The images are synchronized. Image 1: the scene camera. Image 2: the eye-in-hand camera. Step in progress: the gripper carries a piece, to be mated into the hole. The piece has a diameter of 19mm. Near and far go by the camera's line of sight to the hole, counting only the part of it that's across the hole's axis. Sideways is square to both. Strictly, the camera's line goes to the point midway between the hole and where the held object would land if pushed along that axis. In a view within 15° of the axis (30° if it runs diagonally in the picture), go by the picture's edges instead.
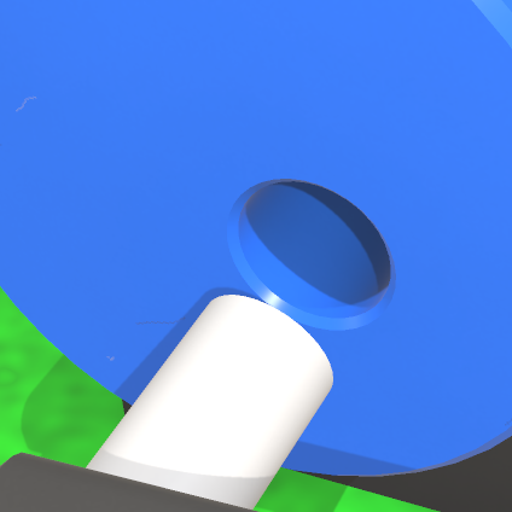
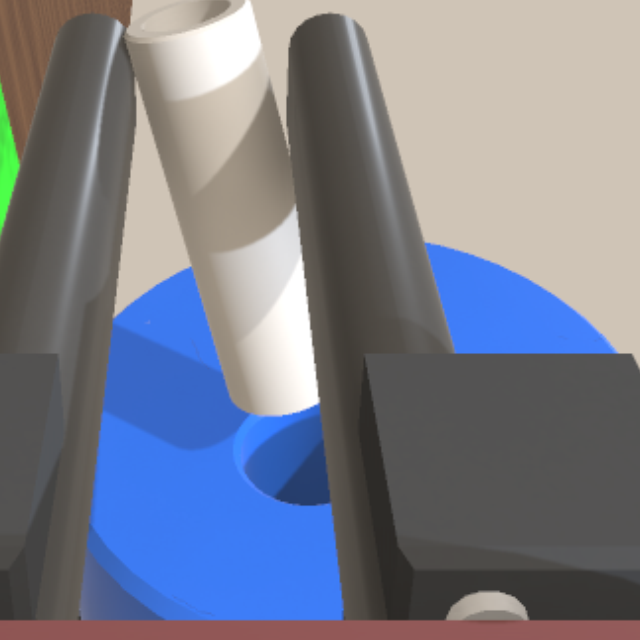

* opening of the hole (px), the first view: (309, 256)
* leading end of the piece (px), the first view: (268, 348)
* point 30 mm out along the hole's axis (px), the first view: (208, 403)
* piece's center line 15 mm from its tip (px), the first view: (205, 438)
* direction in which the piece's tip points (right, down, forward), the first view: [0.49, -0.62, 0.62]
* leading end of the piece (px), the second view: (286, 377)
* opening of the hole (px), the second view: (307, 447)
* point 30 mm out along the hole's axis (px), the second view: (300, 300)
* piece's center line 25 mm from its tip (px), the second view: (248, 241)
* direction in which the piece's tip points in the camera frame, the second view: [0.25, 0.92, 0.29]
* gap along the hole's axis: 1.58 cm
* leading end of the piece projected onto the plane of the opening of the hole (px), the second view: (290, 452)
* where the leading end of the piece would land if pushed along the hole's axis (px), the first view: (317, 274)

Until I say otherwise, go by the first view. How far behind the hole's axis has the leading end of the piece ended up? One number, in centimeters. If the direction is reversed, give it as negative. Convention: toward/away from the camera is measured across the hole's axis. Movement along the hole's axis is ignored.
0.20

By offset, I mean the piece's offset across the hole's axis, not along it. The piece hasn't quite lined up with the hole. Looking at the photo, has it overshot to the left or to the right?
It has overshot to the right.

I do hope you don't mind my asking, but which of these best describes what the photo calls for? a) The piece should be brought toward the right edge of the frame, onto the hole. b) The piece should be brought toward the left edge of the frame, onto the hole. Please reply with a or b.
b

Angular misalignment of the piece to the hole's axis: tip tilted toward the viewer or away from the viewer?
toward

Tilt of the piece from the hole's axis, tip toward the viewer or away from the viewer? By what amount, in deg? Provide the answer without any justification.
toward, 12 degrees
